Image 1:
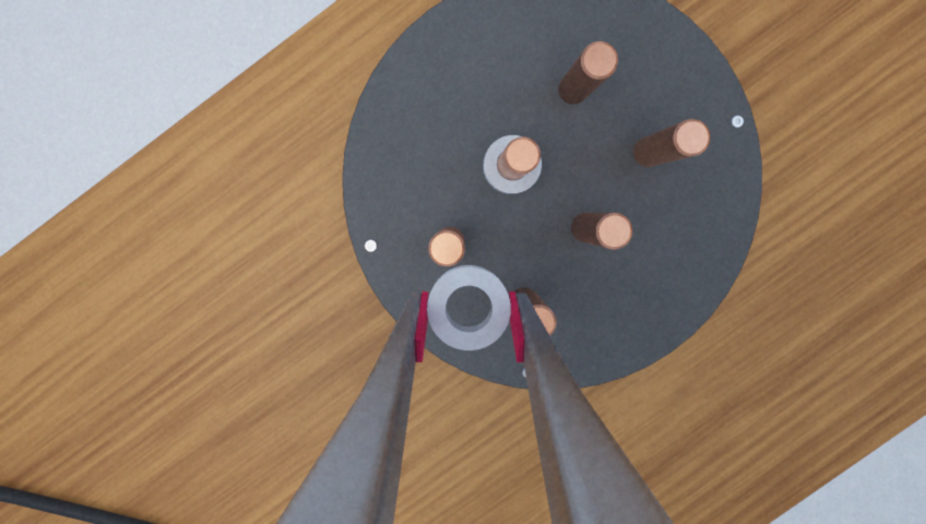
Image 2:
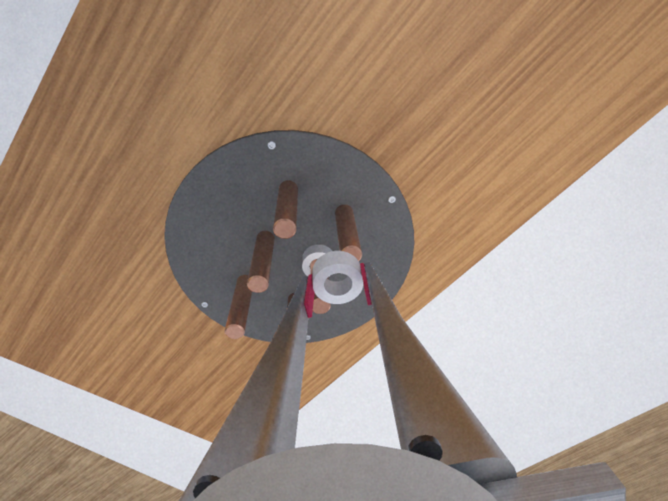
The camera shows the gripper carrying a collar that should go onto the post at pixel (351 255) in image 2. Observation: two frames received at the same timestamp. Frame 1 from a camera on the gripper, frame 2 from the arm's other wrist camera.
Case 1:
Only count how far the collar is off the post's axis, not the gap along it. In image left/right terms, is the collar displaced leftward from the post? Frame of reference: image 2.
Yes

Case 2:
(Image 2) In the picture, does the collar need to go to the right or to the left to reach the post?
It needs to go to the right.

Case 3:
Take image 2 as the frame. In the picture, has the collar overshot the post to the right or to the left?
It has overshot to the left.

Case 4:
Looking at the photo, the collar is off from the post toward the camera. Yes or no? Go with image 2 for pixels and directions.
Yes

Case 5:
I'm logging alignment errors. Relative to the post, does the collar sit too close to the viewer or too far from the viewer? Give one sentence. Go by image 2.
It sits too close to the viewer.

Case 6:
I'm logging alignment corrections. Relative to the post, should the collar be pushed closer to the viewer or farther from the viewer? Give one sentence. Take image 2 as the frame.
It should be pushed farther from the viewer.
